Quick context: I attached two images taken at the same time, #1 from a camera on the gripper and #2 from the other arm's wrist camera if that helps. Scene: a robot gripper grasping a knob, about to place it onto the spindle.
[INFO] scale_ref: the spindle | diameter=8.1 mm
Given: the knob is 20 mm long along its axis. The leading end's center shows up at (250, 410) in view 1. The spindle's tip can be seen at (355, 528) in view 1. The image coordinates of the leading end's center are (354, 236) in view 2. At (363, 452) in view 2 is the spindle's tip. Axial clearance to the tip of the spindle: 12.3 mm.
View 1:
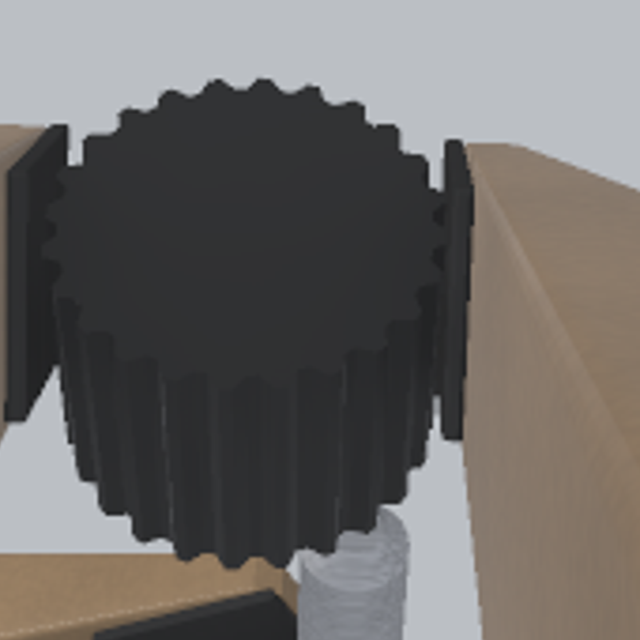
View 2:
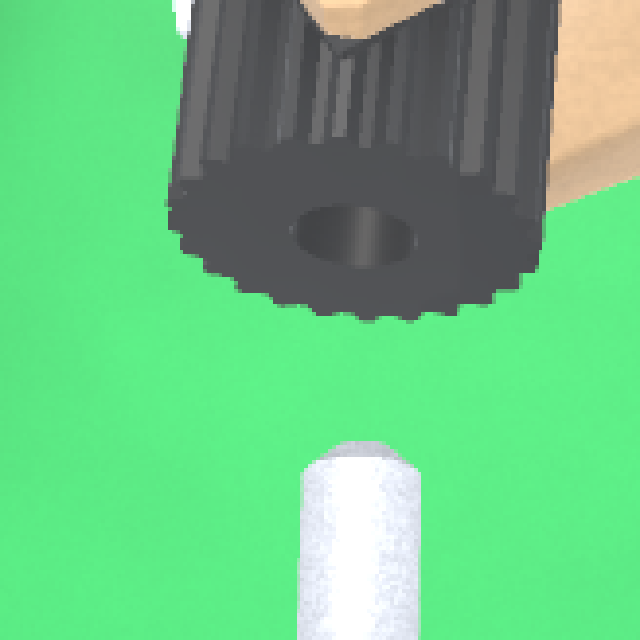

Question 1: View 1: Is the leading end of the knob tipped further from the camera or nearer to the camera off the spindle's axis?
further
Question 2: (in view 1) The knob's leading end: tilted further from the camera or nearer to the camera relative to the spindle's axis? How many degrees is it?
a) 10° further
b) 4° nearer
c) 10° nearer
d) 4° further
d
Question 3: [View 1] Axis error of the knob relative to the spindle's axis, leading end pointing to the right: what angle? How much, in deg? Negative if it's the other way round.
0
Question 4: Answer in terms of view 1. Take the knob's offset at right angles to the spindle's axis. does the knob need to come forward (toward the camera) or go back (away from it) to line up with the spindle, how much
forward, 0.9 mm
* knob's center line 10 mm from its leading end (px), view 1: (248, 321)
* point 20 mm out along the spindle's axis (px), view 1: (362, 348)
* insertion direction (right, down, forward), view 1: [-0.02, 0.72, 0.70]
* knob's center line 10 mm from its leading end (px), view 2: (367, 104)
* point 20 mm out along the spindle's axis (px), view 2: (370, 189)
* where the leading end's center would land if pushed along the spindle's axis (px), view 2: (348, 407)
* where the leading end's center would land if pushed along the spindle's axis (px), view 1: (251, 517)
